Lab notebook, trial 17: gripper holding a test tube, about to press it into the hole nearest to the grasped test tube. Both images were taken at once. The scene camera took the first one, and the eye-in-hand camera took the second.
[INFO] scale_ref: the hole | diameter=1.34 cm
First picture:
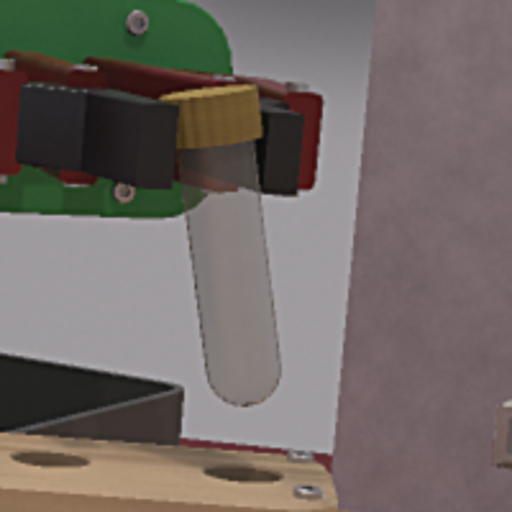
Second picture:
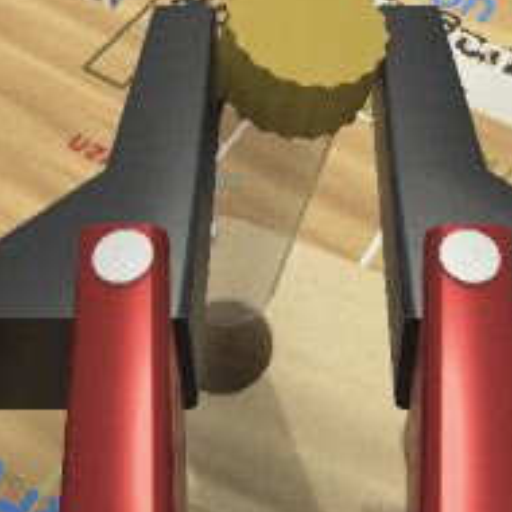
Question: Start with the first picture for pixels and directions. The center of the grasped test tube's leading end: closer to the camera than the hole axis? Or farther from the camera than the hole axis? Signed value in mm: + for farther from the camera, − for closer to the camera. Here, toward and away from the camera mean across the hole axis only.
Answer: -0.1
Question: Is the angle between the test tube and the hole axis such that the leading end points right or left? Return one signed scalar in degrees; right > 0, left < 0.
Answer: +11.9
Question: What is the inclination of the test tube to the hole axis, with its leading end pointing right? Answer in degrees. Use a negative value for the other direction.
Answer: +11.9
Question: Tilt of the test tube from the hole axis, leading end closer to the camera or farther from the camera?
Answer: Farther
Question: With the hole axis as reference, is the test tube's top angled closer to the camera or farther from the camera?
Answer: Closer
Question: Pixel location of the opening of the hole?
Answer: (242, 473)
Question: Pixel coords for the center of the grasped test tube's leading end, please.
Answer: (248, 404)
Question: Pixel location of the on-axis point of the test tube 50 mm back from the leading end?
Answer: (211, 110)
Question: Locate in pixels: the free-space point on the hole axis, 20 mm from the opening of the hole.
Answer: (252, 358)
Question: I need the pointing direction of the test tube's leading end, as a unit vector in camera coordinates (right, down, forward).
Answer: [0.12, 0.97, 0.23]
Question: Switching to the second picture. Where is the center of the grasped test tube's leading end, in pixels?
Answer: (220, 295)
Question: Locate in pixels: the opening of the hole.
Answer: (223, 344)
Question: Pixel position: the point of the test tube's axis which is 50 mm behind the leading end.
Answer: (301, 42)
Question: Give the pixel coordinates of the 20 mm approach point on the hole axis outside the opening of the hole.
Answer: (216, 260)
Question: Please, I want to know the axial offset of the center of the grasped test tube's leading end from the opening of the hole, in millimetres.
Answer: 12.0 mm
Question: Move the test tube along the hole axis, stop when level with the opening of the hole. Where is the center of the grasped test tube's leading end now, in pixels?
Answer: (224, 344)
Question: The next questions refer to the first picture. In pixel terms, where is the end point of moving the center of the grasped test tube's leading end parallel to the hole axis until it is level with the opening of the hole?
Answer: (242, 473)
